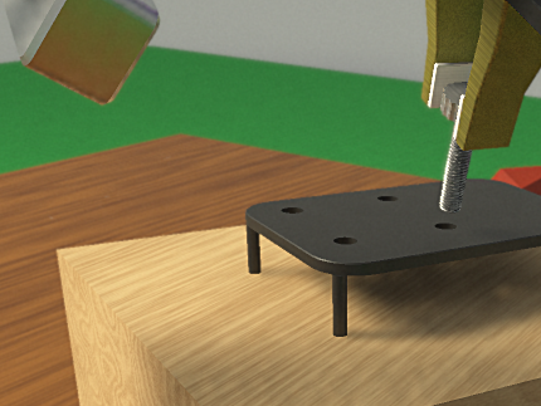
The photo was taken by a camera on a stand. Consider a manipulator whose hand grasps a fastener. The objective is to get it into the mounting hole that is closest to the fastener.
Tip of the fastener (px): (449, 207)
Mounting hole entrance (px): (445, 226)
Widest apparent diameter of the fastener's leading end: 21 px
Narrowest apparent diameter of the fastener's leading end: 12 px
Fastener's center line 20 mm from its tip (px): (459, 158)
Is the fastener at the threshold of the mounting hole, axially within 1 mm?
No
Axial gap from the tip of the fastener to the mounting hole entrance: 9 mm
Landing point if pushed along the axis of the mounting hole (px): (448, 232)
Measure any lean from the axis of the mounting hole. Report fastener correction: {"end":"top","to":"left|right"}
{"end":"top","to":"left"}
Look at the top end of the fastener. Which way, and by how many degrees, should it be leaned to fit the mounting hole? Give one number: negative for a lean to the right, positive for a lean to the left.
+7.2°
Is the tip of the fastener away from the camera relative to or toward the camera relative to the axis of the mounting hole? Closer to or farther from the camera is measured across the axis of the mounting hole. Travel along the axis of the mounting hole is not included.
Toward
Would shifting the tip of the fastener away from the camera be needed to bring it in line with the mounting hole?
Yes
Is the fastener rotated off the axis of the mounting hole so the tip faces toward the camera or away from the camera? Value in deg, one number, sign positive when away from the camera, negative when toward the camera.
17.3
